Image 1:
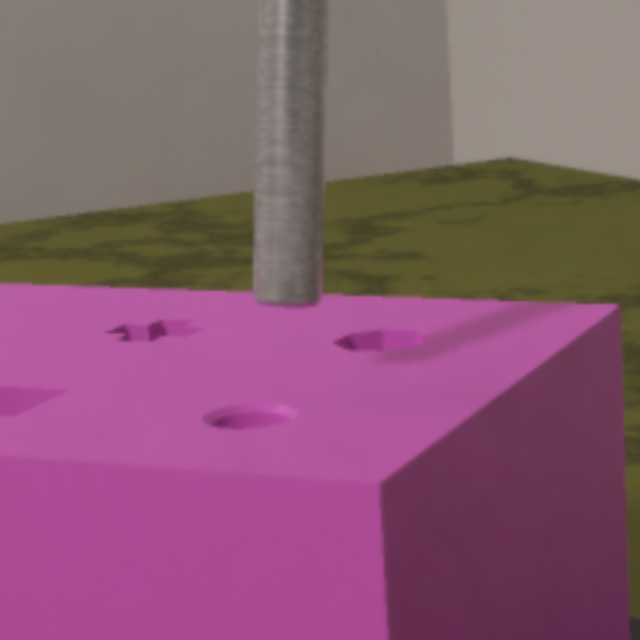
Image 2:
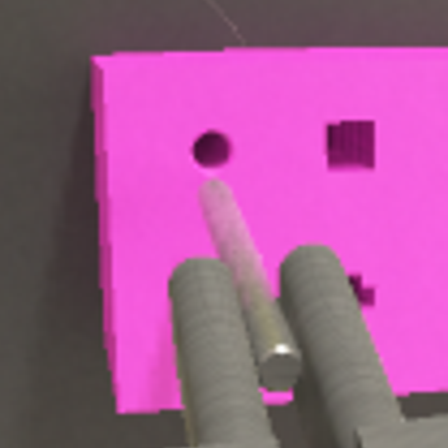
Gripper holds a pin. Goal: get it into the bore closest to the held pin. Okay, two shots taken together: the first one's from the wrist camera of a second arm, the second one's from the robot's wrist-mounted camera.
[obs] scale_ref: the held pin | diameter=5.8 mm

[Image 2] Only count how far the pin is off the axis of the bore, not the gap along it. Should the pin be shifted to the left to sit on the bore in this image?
No
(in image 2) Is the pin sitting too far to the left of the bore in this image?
Yes
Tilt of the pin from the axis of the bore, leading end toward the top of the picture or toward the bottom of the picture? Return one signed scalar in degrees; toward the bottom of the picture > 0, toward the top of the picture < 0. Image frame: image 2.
-8
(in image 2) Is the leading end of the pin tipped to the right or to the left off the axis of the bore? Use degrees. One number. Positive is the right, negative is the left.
2
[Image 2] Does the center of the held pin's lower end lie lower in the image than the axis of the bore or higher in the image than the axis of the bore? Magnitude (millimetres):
6.2 mm lower
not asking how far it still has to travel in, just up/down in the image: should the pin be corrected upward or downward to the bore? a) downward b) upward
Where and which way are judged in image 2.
b
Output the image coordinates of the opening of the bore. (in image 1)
(250, 415)
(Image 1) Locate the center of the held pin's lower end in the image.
(287, 304)
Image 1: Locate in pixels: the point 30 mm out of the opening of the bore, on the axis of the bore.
(224, 50)
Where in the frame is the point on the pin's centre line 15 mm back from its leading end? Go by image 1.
(291, 125)
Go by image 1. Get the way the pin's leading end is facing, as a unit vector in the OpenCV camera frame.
[-0.03, 0.99, 0.11]
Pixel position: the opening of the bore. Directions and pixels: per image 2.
(212, 151)
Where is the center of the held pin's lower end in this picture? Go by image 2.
(213, 195)
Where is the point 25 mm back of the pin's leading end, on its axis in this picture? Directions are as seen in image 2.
(233, 245)
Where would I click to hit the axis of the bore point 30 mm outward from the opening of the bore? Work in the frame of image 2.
(240, 178)
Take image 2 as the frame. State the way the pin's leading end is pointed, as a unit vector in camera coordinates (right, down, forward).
[-0.05, -0.42, 0.90]
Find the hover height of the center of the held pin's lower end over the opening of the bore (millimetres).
8.1
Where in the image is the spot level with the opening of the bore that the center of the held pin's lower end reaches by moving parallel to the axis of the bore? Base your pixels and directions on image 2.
(207, 187)
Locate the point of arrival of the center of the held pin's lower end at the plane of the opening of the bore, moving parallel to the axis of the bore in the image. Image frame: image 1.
(293, 397)
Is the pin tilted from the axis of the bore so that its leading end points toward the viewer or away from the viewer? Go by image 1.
Toward
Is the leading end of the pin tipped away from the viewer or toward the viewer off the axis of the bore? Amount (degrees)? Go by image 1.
6° toward
